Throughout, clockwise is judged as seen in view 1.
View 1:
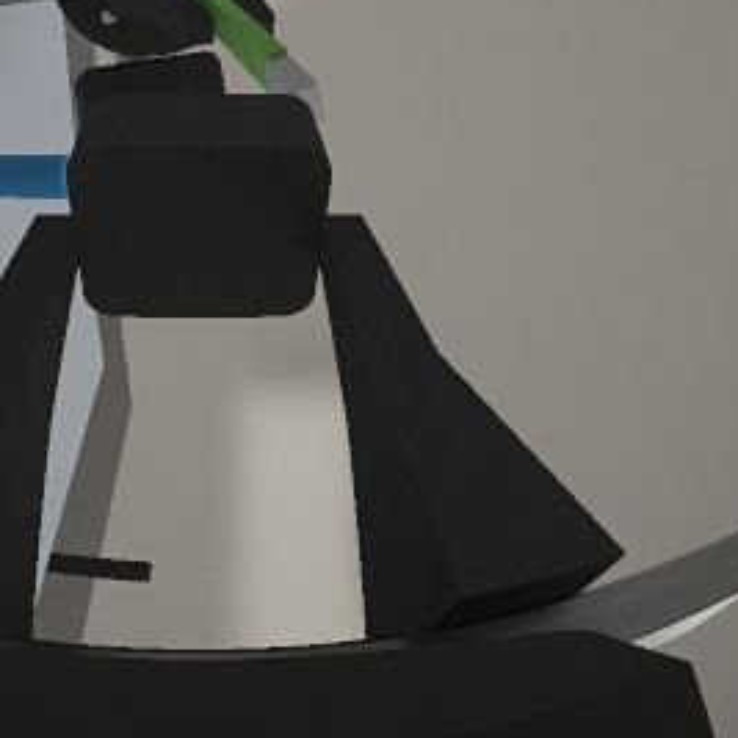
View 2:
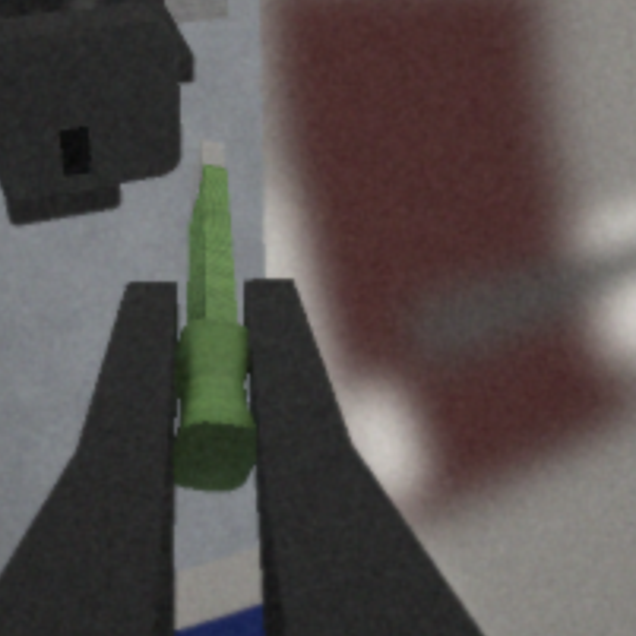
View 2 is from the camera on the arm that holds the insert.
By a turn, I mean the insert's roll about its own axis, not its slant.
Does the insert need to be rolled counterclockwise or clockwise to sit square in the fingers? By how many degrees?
clockwise, 15 deg
